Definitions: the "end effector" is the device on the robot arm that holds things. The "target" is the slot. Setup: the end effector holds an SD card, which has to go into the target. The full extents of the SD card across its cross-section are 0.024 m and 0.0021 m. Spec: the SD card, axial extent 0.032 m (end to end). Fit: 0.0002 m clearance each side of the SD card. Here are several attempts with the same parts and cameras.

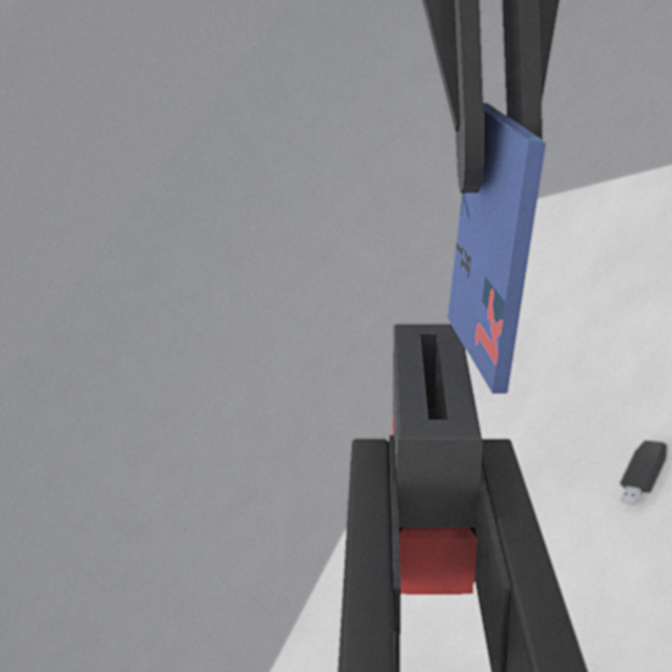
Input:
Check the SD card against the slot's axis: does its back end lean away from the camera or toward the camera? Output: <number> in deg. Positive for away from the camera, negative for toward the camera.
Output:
3.1

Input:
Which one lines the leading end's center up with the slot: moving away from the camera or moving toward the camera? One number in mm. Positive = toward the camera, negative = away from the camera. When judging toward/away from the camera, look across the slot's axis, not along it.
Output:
0.8

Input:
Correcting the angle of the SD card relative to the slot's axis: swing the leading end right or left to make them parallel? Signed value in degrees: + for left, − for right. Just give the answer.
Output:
-4.3

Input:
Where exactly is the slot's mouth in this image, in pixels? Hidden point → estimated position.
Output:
(433, 373)

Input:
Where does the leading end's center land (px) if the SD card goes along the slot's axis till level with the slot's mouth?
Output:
(473, 372)

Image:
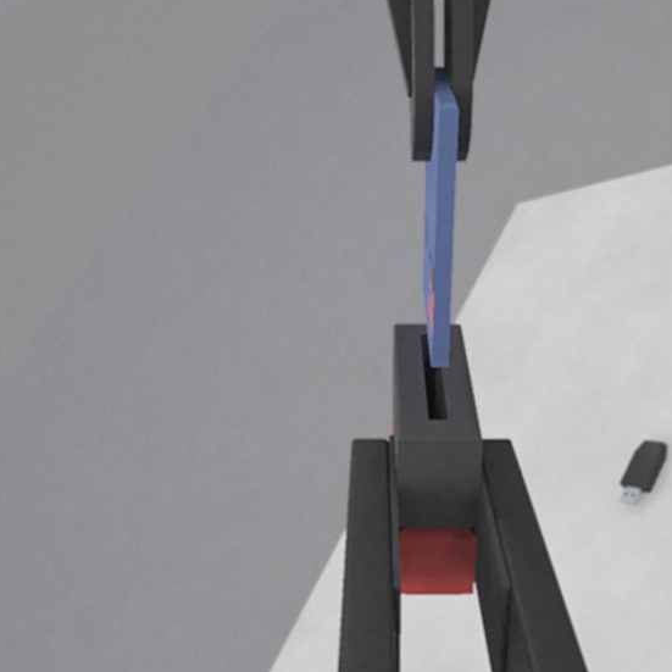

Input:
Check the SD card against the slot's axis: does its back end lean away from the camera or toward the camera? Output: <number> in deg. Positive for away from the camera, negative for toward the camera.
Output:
0.0

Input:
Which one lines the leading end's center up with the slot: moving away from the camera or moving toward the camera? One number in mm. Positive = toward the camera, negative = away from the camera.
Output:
0.0

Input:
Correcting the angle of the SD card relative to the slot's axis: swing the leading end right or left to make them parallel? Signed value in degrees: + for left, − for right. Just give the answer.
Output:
0.0

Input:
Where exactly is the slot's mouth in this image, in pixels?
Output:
(433, 373)

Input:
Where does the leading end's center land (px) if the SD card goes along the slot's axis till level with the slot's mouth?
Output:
(433, 373)

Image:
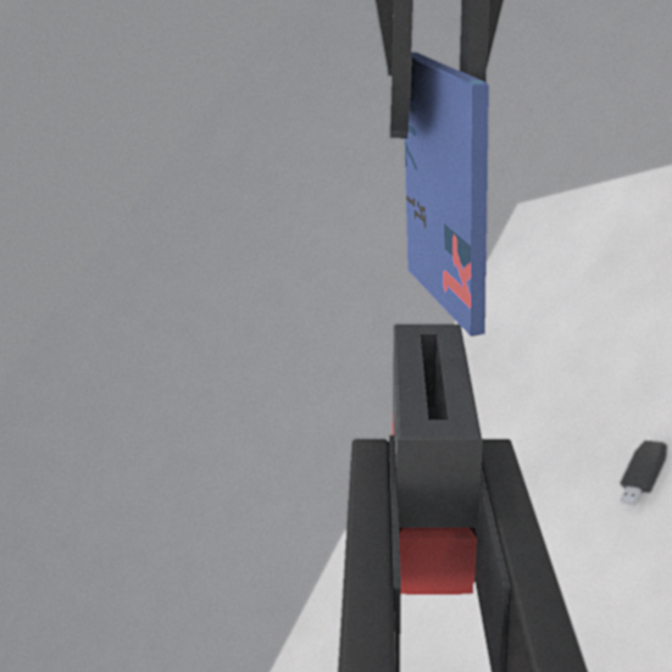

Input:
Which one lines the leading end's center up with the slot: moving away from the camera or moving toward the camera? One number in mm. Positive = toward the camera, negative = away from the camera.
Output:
5.5

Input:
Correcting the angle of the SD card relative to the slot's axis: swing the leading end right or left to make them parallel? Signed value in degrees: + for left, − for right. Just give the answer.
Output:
2.2

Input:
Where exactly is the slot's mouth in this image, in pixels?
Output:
(433, 373)

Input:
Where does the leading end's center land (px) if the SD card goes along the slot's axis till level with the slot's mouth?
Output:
(441, 355)

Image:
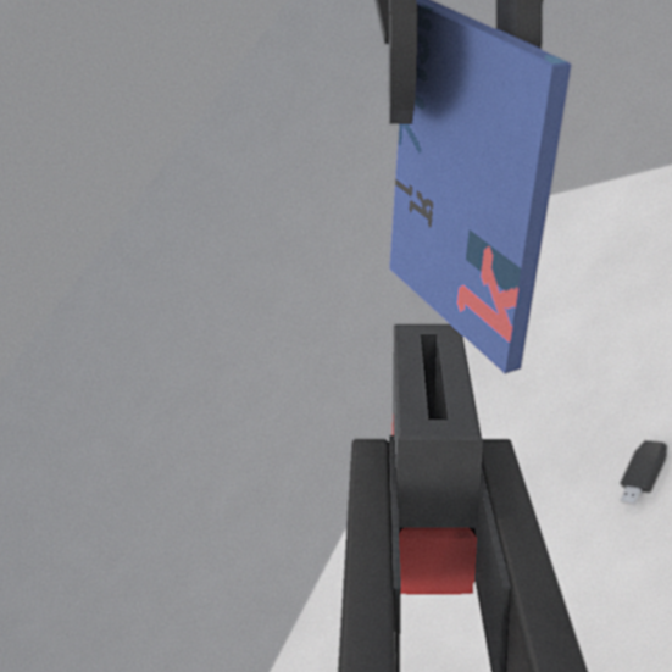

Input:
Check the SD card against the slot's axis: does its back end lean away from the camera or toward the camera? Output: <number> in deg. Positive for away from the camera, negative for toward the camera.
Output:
-6.4

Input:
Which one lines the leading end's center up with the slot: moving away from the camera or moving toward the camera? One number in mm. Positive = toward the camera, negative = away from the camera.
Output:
-18.5

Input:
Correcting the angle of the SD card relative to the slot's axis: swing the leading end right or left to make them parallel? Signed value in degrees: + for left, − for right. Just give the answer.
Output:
-3.4

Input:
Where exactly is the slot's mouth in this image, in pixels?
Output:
(433, 373)

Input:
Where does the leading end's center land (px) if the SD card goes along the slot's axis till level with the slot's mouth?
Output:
(444, 448)
